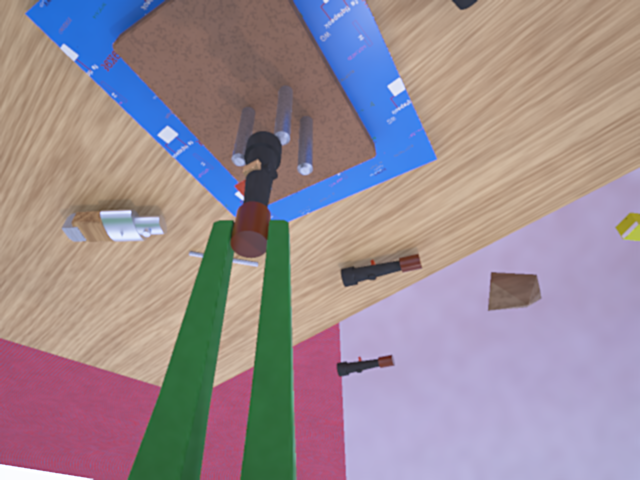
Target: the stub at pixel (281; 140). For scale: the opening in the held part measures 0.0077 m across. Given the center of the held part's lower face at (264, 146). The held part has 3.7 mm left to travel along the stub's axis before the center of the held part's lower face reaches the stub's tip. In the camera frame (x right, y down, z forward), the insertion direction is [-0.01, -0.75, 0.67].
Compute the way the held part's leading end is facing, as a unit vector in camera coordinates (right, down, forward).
[-0.02, -0.67, 0.74]
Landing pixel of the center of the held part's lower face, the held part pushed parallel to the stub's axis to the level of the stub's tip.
(265, 141)
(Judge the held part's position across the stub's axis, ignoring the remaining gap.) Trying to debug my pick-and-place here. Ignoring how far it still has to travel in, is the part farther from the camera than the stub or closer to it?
Farther
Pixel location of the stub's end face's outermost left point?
(276, 139)
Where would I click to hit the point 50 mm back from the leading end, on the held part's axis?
(253, 219)
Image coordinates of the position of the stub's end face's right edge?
(286, 141)
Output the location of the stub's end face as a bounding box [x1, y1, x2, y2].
[276, 136, 286, 144]
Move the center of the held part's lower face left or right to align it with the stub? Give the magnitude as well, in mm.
Right, 7.1 mm
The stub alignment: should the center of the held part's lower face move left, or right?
Right
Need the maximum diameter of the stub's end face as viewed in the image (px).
10 px
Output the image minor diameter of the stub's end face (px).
8 px
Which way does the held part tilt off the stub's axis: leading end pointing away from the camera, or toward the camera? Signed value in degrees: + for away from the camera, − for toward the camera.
6
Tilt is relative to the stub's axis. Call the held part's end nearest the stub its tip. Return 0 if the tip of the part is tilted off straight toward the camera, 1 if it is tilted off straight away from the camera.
1
